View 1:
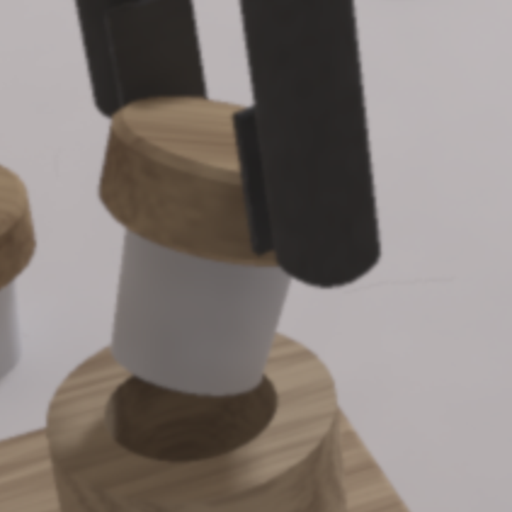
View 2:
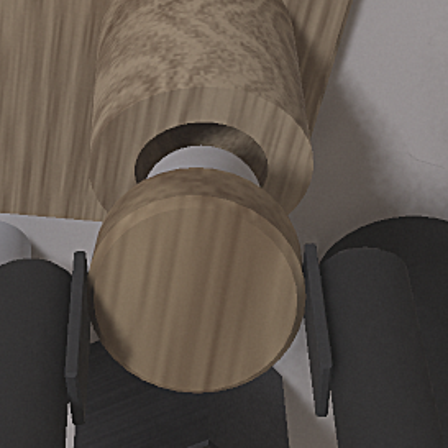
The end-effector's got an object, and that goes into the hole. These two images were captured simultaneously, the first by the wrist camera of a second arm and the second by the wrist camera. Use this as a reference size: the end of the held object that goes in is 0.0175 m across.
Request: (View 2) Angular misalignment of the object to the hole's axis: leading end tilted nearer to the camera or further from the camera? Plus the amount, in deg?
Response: further, 22 deg
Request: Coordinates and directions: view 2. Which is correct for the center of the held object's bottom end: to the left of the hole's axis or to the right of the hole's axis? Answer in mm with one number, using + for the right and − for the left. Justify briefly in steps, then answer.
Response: Leading end at (201, 201), hole at (201, 171)
Gap along the axis ≈ 5.8 mm
Pushed straight in, it lands at (200, 169)
Its miss has a component of 0.8 px to the left
Scale that way ≈ 7.33 px/mm
Offset = 0.8 / 7.33 = 0.1 mm
Final answer: -0.1
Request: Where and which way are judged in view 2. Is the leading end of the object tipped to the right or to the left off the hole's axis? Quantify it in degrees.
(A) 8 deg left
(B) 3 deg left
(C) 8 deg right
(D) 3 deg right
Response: D
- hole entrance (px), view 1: (191, 407)
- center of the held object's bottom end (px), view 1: (186, 361)
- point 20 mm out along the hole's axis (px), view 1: (169, 247)
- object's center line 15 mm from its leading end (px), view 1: (215, 226)
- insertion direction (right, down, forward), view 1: [0.08, 0.80, 0.59]
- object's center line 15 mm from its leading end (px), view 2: (198, 257)
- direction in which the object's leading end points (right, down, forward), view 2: [0.03, -0.25, 0.97]
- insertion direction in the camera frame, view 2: [-0.03, -0.58, 0.81]
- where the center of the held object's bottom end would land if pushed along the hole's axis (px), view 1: (192, 405)
